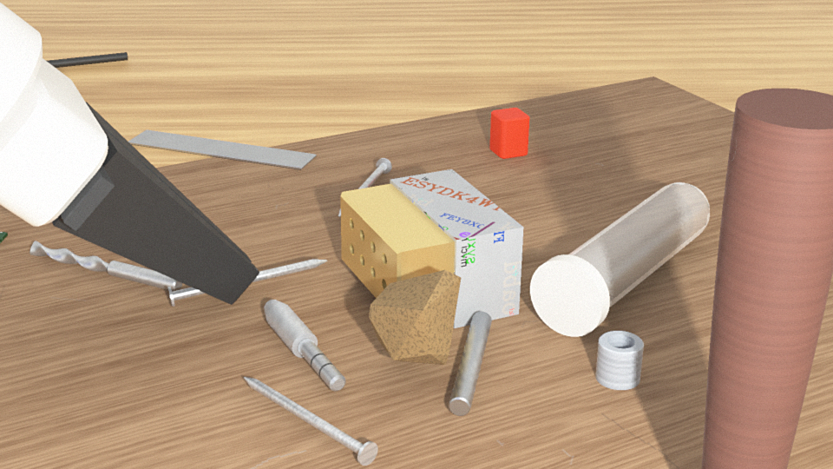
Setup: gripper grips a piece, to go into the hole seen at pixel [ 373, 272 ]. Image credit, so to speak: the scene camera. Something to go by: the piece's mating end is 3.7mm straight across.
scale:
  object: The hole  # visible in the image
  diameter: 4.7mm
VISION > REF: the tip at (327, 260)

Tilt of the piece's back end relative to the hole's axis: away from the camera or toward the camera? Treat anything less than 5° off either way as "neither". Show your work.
Tip at (327, 260)
50 mm back along its center line: (205, 288)
If it were straight, that would be at (207, 283)
The difference has a component of 4.3 px away from the camera
At about 0.55 px/mm, that's 4.3 / 0.55 = 7.8 mm
Its back end leans asin(7.8 / 50) = 9° that way, so its tip points toward the camera
Final answer: Away
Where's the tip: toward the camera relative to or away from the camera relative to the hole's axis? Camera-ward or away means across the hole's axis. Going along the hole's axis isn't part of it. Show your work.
Tip at (327, 260), hole at (373, 272)
Gap along the axis ≈ 10.3 mm
Pushed straight in, it lands at (350, 256)
Its miss has a component of 18.9 px away from the camera
Scale that way ≈ 0.83 px/mm
Offset = 18.9 / 0.83 = 22.8 mm
Final answer: Away
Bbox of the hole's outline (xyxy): [370, 266, 375, 278]
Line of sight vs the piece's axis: 81°
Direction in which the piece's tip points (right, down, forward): [0.95, -0.22, 0.23]
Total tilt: 9°
